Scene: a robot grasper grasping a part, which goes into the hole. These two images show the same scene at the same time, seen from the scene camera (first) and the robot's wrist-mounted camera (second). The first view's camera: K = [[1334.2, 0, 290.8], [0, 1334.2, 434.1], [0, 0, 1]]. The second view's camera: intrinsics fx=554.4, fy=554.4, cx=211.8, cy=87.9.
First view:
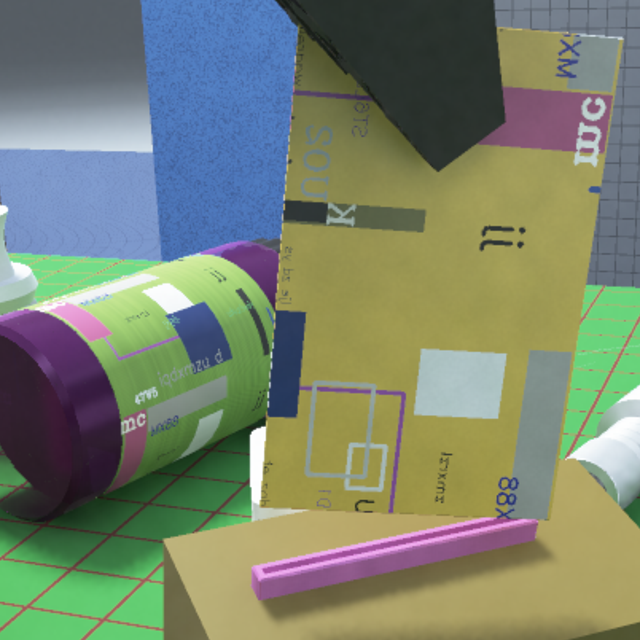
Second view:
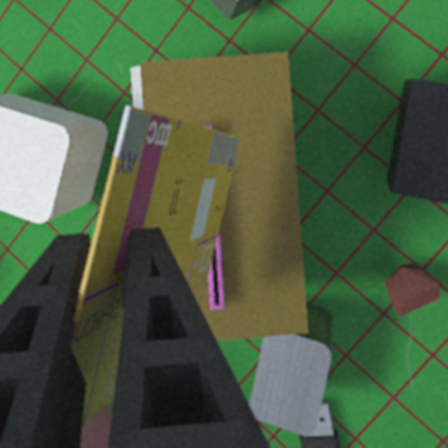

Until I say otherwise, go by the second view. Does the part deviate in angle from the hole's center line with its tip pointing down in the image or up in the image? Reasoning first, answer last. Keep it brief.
Tip at (218, 224)
50 mm back along its center line: (163, 247)
If it were straight, that would be at (229, 278)
The difference has a component of 28.2 px up in the image
At about 4.77 px/mm, that's 28.2 / 4.77 = 5.9 mm
Its back end leans asin(5.9 / 50) = 7° that way, so its tip points down in the image
Answer: down
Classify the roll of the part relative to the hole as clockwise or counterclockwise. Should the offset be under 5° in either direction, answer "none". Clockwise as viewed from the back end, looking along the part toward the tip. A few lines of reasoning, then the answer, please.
Across its tip, its midline runs from (199, 310) to (238, 141)
Matched to the hole, that would run from (223, 314) to (214, 139)
So it's rolled about 17° clockwise
Answer: clockwise
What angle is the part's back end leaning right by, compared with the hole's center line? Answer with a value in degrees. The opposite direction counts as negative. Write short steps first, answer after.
Tip at (218, 224)
50 mm back along its center line: (163, 247)
If it were straight, that would be at (229, 278)
The difference has a component of 65.6 px left
At about 4.74 px/mm, that's 65.6 / 4.74 = 13.8 mm
Its back end leans asin(13.8 / 50) = 16° that way, so its tip points right
Answer: -16
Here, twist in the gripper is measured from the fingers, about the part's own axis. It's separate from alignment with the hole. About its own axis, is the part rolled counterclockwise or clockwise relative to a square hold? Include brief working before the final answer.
Across its tip, its midline runs from (199, 310) to (238, 141)
Square in the fingers, that would run from (225, 314) to (212, 139)
So it's rolled about 18° clockwise
Answer: clockwise
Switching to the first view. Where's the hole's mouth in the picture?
(399, 542)
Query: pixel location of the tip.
(406, 513)
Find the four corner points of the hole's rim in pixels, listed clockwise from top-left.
(264, 567), (522, 513), (526, 518), (268, 573)
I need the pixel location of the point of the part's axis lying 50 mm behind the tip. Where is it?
(437, 242)
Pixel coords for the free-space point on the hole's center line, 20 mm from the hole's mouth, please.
(410, 456)
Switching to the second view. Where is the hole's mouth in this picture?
(211, 217)
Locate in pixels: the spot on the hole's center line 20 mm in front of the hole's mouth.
(213, 232)
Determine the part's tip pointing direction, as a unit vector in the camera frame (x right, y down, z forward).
[0.25, 0.14, 0.96]
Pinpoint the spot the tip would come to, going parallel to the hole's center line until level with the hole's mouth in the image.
(217, 218)
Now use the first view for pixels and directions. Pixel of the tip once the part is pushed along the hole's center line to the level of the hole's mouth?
(401, 549)
